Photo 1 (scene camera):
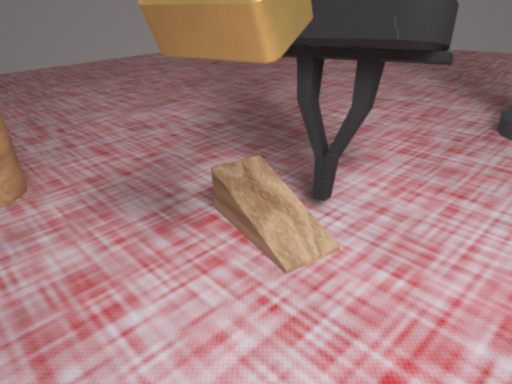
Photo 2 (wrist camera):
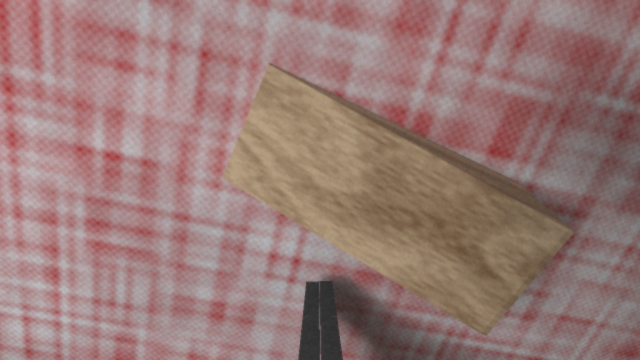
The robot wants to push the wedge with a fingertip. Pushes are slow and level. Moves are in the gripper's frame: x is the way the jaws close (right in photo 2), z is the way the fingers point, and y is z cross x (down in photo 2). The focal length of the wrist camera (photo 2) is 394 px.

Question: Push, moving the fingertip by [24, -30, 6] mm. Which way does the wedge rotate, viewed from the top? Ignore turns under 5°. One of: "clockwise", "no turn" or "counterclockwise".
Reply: no turn

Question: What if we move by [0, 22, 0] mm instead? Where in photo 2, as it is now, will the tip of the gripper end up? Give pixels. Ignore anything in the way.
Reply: [320, 327]
